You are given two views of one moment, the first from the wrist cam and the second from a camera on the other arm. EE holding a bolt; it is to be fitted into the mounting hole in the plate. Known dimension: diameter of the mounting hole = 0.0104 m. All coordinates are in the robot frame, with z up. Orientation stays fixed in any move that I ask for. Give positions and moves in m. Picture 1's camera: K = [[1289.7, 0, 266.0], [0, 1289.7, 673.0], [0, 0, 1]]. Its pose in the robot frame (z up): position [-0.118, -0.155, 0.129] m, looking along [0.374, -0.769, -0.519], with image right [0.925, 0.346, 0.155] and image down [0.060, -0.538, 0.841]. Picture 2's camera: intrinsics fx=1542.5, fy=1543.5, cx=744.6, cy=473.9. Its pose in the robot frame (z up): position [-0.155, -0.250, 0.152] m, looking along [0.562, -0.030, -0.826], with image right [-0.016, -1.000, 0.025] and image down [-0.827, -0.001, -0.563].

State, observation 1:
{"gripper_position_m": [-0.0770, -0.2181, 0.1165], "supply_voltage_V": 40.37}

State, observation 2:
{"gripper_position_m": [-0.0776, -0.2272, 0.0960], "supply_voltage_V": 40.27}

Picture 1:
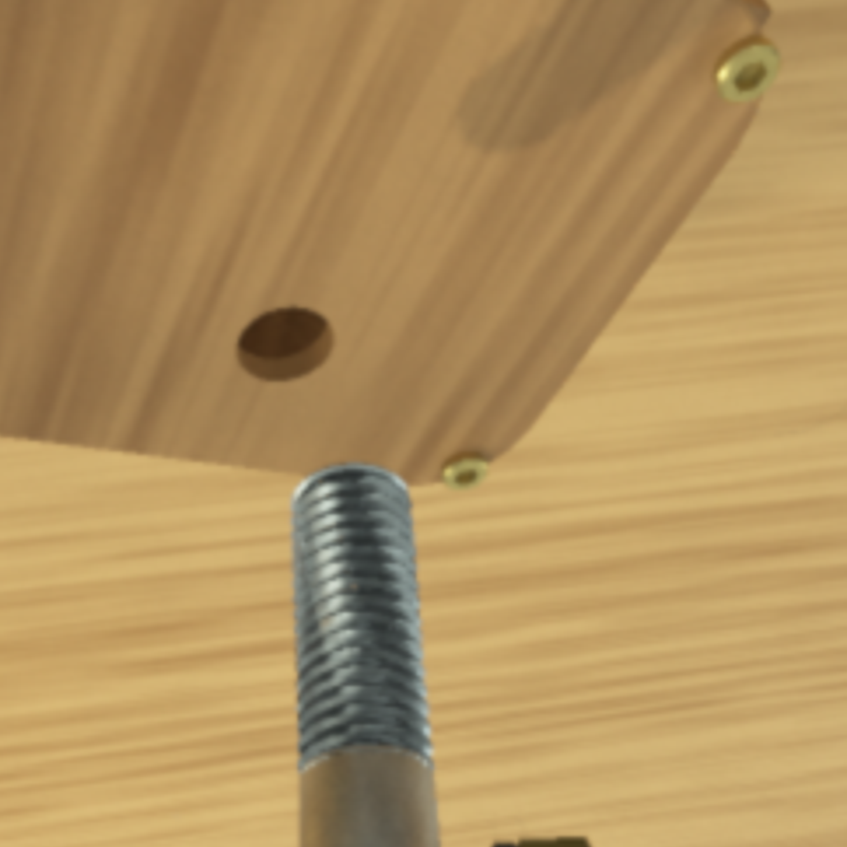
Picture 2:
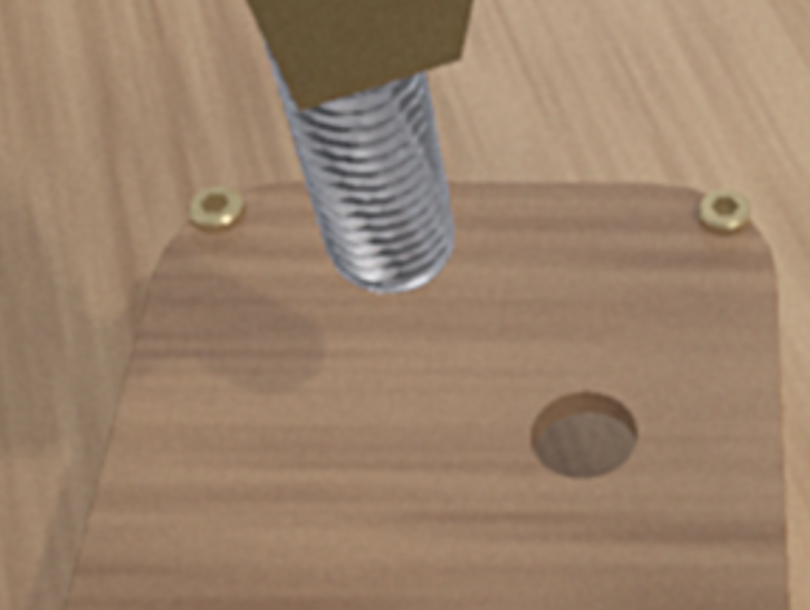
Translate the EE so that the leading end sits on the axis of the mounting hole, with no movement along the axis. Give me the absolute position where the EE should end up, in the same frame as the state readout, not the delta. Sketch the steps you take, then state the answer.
Now at [-0.0776, -0.2272, 0.0960]
Move by [0.0047, -0.0127, 0.0000]
x: -0.0776 + 0.0047 = -0.0729
y: -0.2272 - 0.0127 = -0.2399
z: 0.0960 + 0.0000 = 0.0960
Answer: [-0.0729, -0.2399, 0.0960]

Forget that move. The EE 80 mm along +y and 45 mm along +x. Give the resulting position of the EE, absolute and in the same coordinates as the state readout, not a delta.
[-0.0326, -0.1472, 0.0960]
